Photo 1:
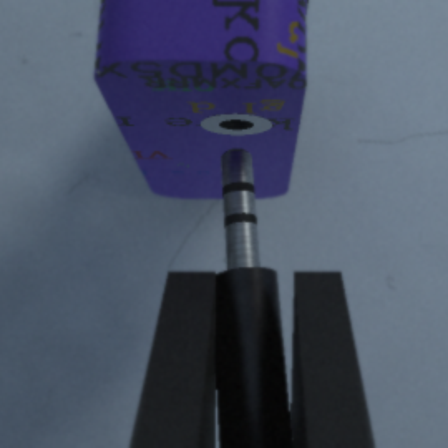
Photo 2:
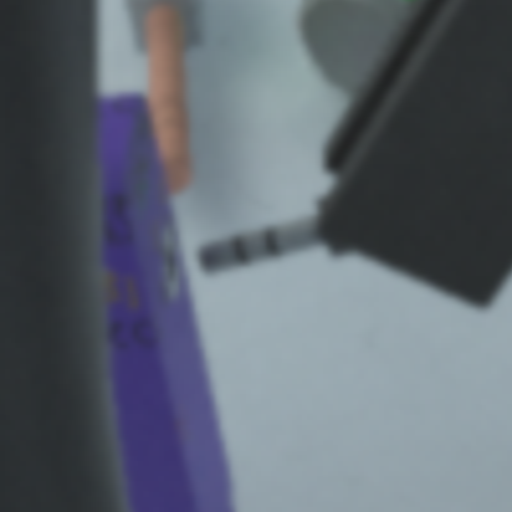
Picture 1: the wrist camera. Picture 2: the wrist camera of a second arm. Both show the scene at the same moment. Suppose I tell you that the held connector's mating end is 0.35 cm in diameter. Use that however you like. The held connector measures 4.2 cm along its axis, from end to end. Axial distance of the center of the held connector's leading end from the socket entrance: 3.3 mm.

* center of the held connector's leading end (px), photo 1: (235, 152)
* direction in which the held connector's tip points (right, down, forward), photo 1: [-0.10, -0.86, 0.51]
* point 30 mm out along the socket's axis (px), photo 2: (446, 241)
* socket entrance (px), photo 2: (170, 263)
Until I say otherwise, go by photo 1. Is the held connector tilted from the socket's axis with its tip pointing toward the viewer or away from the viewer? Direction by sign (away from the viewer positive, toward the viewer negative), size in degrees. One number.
+9
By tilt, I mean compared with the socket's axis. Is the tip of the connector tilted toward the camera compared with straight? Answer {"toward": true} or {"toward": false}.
{"toward": false}
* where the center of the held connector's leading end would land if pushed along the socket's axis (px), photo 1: (236, 124)
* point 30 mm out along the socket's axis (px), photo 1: (230, 412)
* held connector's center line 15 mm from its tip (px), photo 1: (245, 286)
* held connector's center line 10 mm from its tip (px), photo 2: (289, 237)
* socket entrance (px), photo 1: (236, 124)
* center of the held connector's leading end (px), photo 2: (200, 261)
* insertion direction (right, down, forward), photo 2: [-1.00, 0.08, 0.01]
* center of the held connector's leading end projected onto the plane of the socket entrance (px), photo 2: (170, 263)
